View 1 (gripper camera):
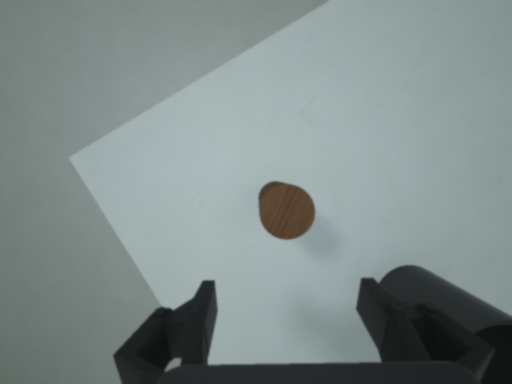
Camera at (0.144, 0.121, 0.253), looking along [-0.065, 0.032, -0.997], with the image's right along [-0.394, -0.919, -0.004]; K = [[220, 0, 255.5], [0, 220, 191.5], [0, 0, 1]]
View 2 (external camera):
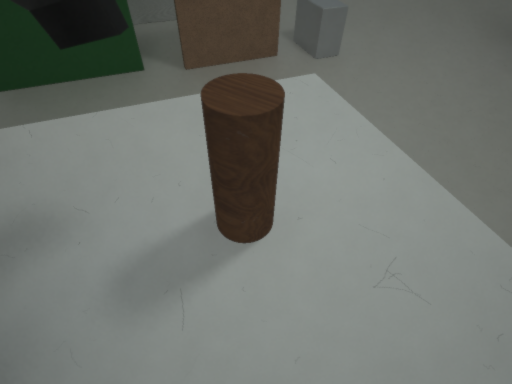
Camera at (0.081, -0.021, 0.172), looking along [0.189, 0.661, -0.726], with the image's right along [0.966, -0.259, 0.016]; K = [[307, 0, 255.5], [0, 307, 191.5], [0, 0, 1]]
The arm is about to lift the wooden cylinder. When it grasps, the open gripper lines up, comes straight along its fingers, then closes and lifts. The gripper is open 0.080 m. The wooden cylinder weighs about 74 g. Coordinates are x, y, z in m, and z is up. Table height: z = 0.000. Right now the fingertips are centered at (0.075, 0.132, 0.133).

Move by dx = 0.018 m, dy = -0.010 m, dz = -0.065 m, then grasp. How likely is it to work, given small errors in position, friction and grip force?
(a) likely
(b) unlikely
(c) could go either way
c

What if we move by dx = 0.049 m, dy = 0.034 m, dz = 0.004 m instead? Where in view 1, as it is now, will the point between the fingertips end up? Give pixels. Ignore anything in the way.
(194, 242)

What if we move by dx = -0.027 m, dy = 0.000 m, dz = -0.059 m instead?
(290, 285)
